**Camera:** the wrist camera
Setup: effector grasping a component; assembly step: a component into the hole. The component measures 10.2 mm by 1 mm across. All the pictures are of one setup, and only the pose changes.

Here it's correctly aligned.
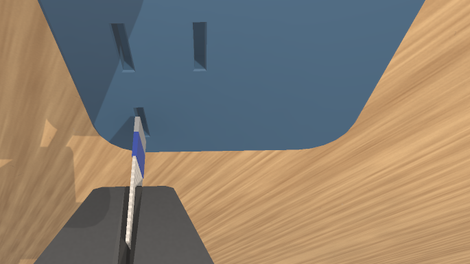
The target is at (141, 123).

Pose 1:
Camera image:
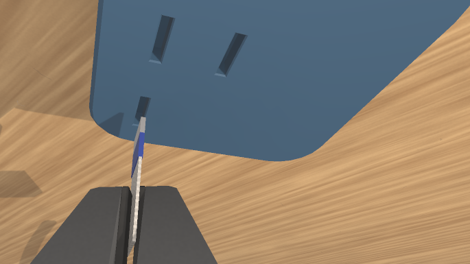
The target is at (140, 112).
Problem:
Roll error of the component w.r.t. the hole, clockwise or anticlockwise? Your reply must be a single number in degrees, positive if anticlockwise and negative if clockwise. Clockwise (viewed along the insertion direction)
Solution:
0
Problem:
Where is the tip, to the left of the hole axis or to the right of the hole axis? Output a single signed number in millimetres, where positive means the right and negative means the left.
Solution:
0
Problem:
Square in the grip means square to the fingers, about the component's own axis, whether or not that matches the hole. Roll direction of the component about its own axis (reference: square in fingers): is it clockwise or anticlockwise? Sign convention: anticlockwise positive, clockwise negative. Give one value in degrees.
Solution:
-18
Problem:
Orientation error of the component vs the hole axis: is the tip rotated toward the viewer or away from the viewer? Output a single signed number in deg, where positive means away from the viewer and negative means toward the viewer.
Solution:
0
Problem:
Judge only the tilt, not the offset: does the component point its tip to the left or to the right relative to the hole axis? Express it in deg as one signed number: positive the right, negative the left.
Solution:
0
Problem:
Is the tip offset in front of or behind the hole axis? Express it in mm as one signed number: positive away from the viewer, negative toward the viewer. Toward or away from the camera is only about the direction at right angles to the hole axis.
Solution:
0
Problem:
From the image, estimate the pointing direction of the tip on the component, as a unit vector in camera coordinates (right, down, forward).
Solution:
[-0.01, -0.87, 0.49]

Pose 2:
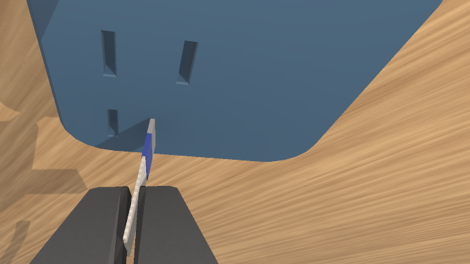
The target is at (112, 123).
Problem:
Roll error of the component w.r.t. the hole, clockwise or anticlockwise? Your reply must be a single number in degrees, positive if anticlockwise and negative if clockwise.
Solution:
+5
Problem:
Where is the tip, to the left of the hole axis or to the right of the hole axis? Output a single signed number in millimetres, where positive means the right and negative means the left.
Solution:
+9
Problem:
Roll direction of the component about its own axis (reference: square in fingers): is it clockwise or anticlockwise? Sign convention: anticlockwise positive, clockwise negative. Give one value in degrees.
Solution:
-6
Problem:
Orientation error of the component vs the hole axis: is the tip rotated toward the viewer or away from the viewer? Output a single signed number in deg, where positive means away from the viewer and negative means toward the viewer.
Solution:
+5
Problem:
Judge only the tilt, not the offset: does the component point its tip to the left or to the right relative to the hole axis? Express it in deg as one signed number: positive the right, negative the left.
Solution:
+8
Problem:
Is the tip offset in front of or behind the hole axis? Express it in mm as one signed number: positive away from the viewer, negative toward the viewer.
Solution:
0
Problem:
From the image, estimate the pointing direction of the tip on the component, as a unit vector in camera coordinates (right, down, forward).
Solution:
[0.11, -0.84, 0.54]

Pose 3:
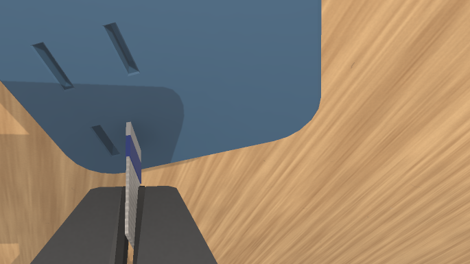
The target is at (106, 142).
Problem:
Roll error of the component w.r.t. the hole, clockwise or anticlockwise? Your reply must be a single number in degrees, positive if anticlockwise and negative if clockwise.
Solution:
-8
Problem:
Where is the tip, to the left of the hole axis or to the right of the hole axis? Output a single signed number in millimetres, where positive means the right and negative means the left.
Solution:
+6
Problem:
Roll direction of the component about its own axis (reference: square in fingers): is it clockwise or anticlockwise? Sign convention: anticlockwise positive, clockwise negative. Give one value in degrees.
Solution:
+5
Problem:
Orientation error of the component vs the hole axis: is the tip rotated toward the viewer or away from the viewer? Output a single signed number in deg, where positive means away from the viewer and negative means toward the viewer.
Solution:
+2
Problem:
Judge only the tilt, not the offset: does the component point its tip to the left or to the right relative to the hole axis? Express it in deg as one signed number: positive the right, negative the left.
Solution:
-1
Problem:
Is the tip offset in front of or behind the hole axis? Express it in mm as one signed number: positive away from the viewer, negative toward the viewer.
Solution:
-3
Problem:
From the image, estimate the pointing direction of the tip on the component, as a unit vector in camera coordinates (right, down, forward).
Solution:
[-0.11, -0.78, 0.62]

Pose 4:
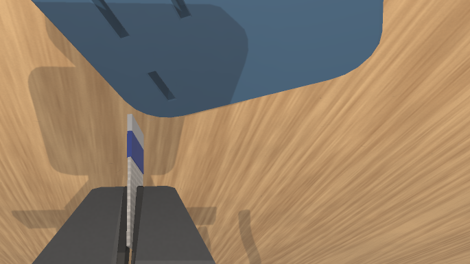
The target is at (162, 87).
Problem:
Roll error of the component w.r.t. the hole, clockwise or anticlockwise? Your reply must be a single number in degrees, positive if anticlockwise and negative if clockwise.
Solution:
-15
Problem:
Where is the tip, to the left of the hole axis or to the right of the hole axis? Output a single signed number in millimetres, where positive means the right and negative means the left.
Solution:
-6
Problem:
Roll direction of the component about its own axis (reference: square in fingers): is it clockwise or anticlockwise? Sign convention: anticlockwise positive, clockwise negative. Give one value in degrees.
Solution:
+6
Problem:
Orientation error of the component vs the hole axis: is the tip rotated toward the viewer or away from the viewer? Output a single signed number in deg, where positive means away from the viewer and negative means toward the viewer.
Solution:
-5
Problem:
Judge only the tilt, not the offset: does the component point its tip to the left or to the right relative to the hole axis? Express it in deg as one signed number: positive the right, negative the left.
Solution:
-3
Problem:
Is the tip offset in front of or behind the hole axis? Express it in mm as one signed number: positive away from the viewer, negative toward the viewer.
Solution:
-1
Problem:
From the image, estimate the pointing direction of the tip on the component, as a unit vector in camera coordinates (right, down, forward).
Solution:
[-0.06, -0.92, 0.38]

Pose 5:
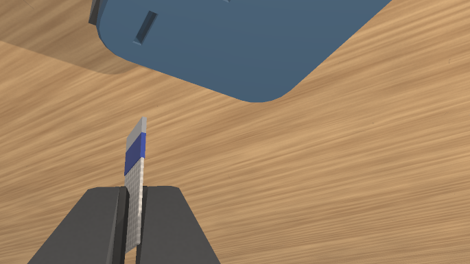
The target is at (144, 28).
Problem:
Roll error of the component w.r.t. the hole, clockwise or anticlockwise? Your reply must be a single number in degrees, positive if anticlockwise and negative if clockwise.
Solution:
0
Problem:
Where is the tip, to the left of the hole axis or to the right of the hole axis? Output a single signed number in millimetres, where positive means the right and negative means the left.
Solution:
0
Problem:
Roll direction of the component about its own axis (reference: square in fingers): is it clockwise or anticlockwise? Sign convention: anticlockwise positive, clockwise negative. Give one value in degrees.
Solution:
-29
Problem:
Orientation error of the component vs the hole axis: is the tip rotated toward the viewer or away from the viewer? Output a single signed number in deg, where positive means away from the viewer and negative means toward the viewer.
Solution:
-2
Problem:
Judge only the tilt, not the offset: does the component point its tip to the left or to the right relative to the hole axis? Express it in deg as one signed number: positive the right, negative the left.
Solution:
-1
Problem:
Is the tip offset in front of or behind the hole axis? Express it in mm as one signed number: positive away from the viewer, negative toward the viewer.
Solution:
+2
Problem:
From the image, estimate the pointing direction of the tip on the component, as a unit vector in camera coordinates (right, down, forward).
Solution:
[-0.03, -0.89, 0.45]

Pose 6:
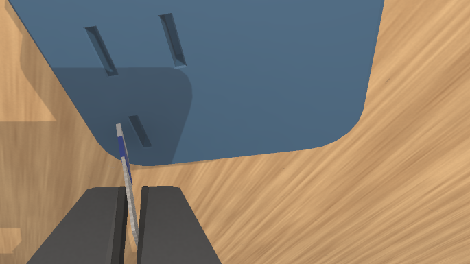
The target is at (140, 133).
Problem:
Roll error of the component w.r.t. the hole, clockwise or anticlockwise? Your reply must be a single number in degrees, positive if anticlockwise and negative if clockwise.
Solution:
-10
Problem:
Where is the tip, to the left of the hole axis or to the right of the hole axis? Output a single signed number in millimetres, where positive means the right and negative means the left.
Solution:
-4
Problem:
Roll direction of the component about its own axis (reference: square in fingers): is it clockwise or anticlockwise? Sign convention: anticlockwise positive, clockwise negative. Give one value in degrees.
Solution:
0
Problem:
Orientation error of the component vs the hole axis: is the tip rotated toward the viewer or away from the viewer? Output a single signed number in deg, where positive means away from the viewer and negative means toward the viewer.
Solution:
+6
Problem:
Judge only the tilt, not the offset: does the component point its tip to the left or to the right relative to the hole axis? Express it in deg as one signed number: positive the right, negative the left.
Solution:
-13
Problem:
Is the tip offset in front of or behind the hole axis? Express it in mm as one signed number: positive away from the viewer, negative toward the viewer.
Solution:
+2
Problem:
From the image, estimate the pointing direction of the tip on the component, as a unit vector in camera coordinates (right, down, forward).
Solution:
[-0.23, -0.75, 0.62]

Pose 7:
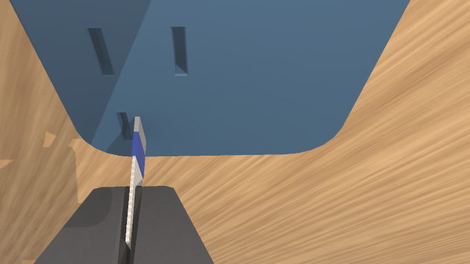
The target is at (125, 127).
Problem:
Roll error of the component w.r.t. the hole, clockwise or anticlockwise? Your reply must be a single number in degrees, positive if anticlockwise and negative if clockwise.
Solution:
0
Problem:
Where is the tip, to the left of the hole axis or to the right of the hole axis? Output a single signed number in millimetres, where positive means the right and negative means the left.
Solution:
+4
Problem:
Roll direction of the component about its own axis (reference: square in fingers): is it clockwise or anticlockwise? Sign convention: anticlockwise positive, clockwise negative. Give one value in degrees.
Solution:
0
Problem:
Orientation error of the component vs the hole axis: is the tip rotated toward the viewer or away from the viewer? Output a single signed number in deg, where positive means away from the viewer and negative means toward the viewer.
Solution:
0
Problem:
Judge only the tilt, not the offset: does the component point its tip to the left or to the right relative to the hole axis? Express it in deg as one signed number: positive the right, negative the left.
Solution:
0
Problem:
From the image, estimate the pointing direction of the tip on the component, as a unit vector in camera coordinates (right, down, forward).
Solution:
[-0.02, -0.87, 0.49]
